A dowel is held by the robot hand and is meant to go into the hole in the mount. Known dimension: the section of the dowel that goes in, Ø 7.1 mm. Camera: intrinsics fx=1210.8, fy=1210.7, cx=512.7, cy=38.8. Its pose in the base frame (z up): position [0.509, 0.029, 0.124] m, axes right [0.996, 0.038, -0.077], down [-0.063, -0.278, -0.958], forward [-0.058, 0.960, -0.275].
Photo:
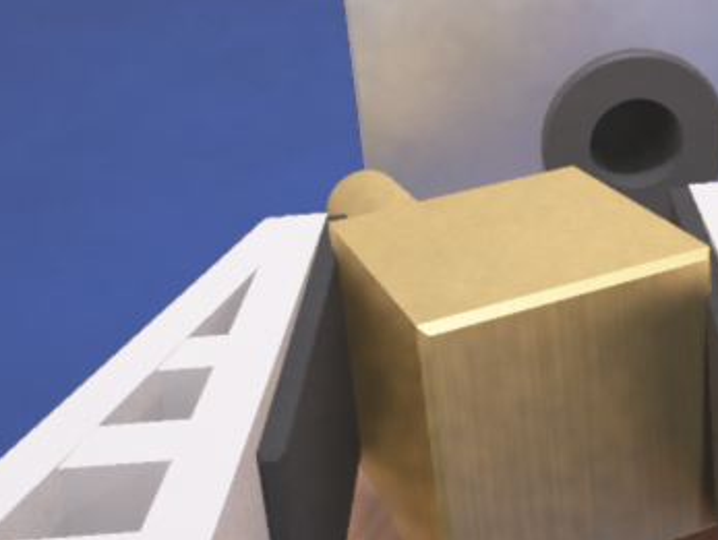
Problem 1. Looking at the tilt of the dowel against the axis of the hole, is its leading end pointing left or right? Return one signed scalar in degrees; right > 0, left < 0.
-19
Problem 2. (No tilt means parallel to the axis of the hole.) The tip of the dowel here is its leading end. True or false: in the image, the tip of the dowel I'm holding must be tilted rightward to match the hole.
True
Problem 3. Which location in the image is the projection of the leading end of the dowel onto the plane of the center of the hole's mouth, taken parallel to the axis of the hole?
[367, 170]
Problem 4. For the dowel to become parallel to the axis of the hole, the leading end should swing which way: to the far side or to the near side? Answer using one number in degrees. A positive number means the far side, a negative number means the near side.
-1
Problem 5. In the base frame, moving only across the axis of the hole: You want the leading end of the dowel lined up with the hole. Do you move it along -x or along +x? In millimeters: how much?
+x, 27 mm
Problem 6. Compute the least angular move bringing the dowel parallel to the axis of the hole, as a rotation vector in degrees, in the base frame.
[3, 0, -18]
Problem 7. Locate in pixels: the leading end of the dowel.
[364, 208]
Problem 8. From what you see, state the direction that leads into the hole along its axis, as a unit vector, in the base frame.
[-0.13, 0.99, 0.00]
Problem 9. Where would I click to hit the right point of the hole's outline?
[682, 132]
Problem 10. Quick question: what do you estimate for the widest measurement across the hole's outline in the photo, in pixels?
95 px
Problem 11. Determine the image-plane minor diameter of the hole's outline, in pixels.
87 px
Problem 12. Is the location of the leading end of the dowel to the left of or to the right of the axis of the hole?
left
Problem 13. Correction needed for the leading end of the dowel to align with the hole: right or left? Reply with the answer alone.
right
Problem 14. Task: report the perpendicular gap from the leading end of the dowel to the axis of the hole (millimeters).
27 mm
